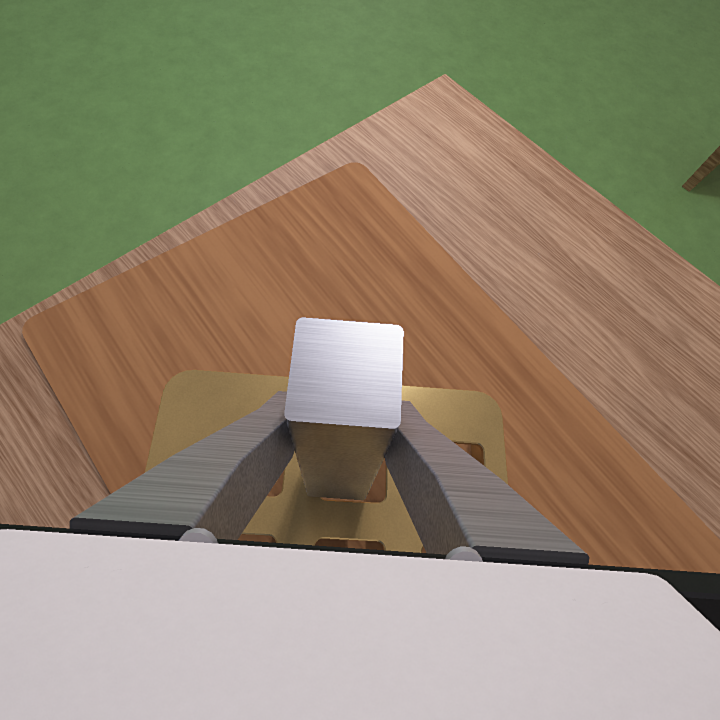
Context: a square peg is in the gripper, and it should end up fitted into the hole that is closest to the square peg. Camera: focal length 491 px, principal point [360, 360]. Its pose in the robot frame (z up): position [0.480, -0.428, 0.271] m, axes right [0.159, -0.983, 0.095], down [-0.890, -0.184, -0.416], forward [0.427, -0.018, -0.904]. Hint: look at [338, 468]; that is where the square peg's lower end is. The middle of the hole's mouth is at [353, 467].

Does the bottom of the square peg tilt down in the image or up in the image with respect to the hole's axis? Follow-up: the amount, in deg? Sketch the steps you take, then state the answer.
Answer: Bottom at [338, 468]
50 mm back along its center line: [340, 441]
If it were straight, that would be at [346, 439]
The difference has a component of 2.2 px down in the image
At about 2.6 px/mm, that's 2.2 / 2.6 = 0.8 mm
Its top leans asin(0.8 / 50) = 1° that way, so its bottom points up in the image
So: up, 1°
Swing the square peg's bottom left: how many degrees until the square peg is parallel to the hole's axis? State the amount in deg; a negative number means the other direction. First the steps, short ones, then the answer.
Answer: Bottom at [338, 468]
50 mm back along its center line: [340, 441]
If it were straight, that would be at [346, 439]
The difference has a component of 5.2 px left
At about 2.66 px/mm, that's 5.2 / 2.66 = 2.0 mm
Its top leans asin(2.0 / 50) = 2° that way, so its bottom points right
So: 2
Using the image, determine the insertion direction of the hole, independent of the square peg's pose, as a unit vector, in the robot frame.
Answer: [0.00, 0.00, -1.00]
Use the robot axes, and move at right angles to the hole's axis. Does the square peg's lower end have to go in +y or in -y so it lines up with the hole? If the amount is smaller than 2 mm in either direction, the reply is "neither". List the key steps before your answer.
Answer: Move right ≈ 7.2 mm, along [0.16, -0.99, 0.00]
Move down in the image ≈ -1.3 mm, along [-0.99, -0.16, 0.00]
y: 7.2 × -0.99 + -1.3 × -0.16 = -6.9 mm
So: -y
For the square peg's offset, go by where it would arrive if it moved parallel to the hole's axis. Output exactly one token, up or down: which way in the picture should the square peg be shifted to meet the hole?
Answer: up
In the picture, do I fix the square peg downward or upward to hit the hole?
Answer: Fix it upward in the picture.
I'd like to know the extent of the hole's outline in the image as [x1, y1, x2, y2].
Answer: [318, 432, 387, 502]
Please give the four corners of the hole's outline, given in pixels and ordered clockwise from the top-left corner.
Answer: [323, 432], [387, 437], [385, 502], [318, 498]
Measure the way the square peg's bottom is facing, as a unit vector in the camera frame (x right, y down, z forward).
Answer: [-0.06, 0.40, 0.91]
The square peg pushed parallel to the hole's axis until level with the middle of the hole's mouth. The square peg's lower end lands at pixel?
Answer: [338, 469]
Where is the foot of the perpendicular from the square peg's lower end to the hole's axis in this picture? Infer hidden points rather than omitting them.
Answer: [354, 465]
